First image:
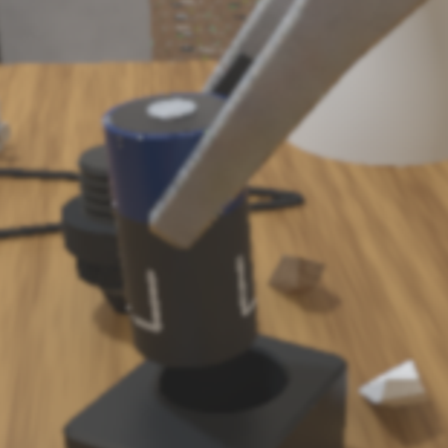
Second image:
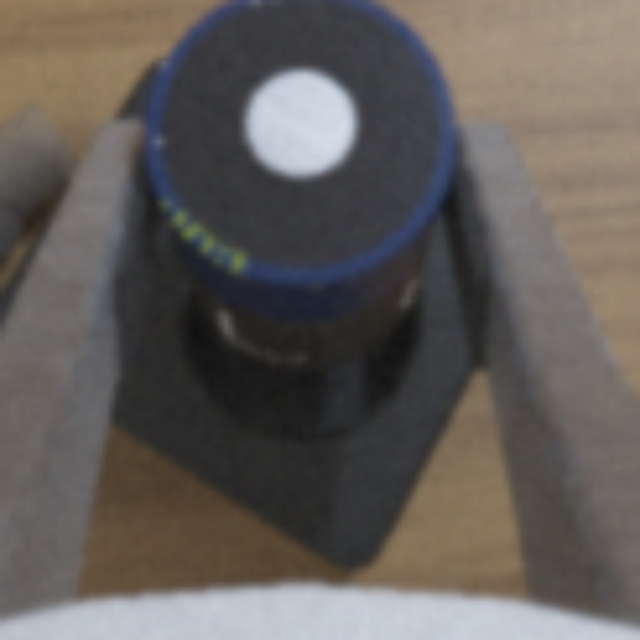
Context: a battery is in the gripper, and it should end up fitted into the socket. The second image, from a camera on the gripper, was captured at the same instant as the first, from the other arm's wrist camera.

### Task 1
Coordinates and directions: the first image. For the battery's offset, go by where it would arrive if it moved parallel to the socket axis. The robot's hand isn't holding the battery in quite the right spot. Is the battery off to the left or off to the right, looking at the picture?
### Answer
It's off to the left.
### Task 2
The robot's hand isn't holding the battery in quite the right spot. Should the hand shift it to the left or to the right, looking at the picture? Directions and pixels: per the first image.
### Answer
It should shift it to the right.
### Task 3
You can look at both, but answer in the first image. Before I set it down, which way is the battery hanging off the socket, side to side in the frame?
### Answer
Left
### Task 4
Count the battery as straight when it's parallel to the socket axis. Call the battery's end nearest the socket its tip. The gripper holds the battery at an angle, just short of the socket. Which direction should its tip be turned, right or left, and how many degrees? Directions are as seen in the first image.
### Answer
Left, 4 degrees
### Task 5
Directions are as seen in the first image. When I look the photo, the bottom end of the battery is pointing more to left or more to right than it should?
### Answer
right
